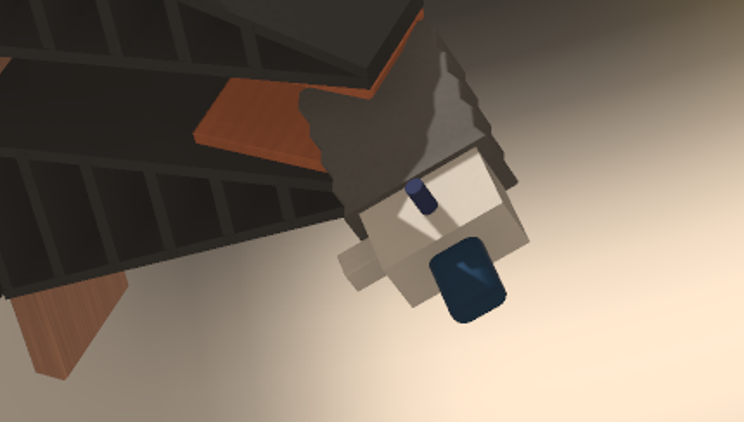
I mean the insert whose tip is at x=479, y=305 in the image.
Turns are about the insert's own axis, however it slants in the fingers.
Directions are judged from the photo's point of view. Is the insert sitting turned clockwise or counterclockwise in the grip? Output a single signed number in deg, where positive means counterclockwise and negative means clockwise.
+19

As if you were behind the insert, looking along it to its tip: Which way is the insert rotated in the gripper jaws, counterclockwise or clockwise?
Clockwise

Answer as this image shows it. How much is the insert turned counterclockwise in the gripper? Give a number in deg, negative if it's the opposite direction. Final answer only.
+19

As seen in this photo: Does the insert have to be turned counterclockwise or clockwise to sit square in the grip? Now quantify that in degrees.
Clockwise, 19 degrees
